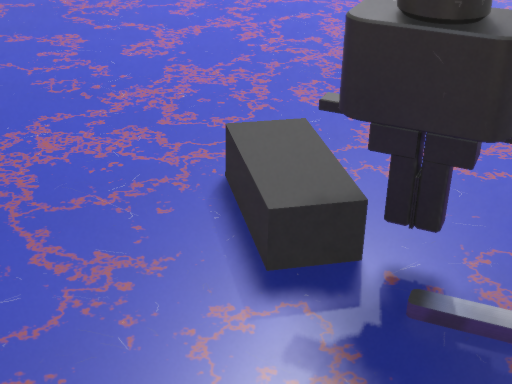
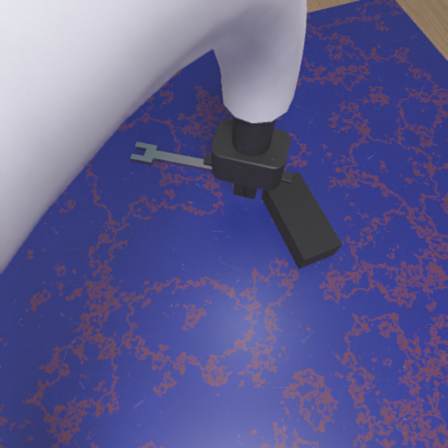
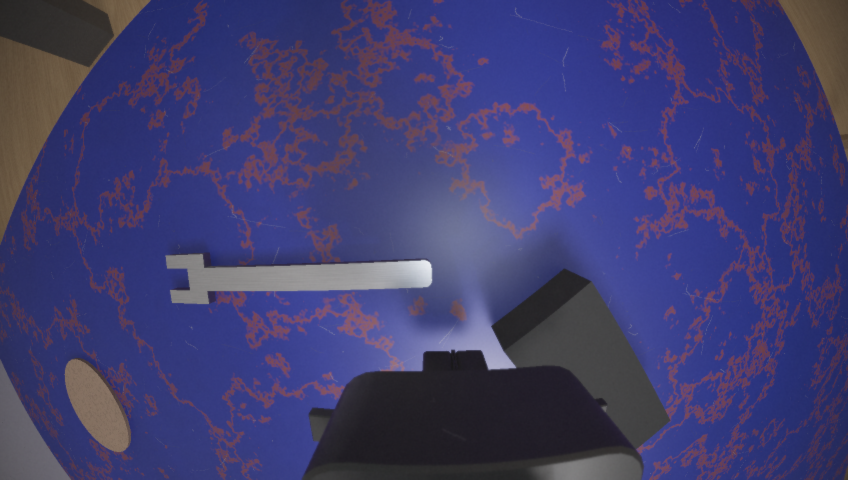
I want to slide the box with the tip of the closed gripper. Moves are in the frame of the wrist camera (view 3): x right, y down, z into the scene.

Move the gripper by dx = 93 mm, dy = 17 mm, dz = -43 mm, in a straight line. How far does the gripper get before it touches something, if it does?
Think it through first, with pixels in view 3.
Path of the gripper's tip: (452, 363) to (659, 410)
Height above the table: 23 mm to 66 mm
After 15 mm, a finger hits the box at (513, 363).
Answer: About 15 mm

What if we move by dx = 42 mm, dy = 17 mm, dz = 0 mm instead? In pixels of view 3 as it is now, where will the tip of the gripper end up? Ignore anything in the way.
(532, 389)

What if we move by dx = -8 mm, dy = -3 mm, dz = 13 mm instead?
(436, 350)

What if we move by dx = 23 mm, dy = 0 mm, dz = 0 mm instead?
(498, 361)

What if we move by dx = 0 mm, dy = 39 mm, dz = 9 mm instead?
(449, 422)
